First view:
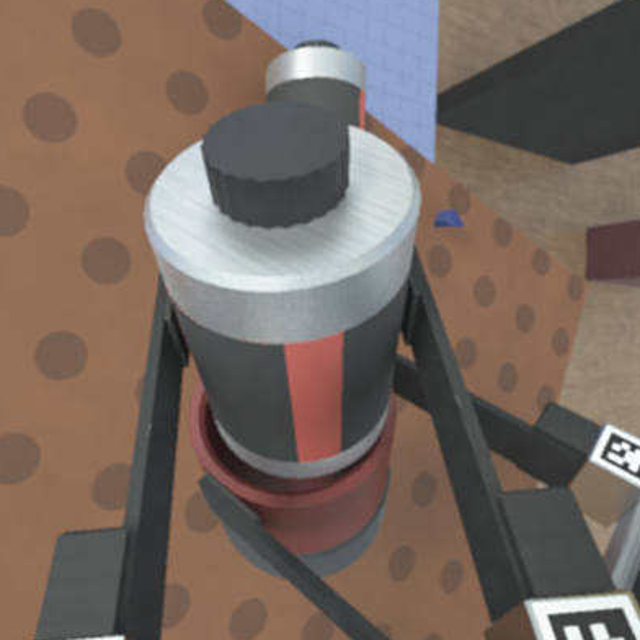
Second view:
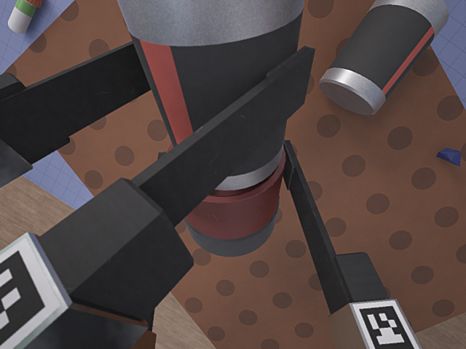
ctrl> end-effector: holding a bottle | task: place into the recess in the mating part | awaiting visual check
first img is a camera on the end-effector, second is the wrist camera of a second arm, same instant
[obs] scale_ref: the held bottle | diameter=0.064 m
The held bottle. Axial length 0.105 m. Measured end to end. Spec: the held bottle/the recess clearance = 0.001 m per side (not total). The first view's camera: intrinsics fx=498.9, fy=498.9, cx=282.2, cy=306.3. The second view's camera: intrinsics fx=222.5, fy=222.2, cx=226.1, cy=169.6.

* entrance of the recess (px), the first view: (291, 403)
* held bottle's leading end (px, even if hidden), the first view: (300, 396)
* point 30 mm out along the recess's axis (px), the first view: (285, 354)
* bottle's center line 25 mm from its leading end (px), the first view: (296, 356)
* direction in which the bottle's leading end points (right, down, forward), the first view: [0.08, 0.66, 0.75]
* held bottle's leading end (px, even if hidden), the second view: (229, 150)
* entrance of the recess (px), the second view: (224, 151)
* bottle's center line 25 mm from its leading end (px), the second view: (226, 118)
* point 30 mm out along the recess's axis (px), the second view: (220, 112)
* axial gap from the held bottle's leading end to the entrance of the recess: 3 mm
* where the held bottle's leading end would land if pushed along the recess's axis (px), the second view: (230, 153)
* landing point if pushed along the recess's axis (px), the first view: (300, 400)

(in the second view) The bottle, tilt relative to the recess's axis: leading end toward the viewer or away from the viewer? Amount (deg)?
1° away

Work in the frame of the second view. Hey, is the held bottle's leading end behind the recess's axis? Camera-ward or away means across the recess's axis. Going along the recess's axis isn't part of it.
no

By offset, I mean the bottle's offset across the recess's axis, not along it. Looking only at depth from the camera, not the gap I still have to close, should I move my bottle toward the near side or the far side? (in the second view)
Toward the far side.

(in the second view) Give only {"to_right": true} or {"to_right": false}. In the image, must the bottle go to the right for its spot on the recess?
{"to_right": false}

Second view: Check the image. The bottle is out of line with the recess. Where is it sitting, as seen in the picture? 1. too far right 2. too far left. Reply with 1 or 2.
1

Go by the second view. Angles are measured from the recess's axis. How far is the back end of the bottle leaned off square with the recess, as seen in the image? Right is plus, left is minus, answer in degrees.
-2°

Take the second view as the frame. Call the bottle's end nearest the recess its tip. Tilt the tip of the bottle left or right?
Left
